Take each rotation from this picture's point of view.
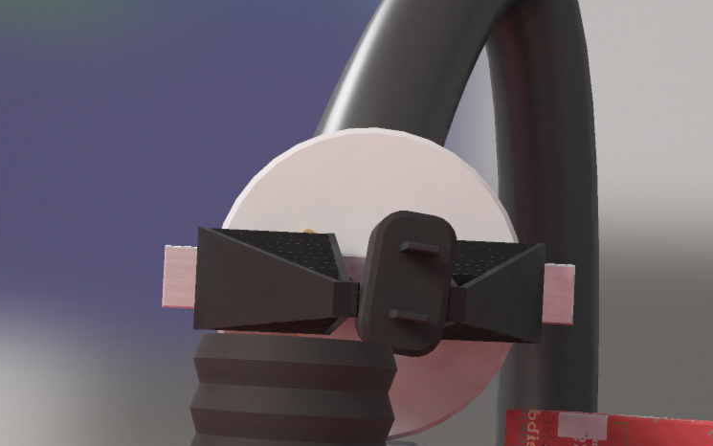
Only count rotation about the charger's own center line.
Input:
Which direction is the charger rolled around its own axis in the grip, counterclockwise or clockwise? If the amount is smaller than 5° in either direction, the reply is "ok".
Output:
clockwise
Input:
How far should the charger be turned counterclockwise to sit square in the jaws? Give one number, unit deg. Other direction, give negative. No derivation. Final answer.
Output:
7.2
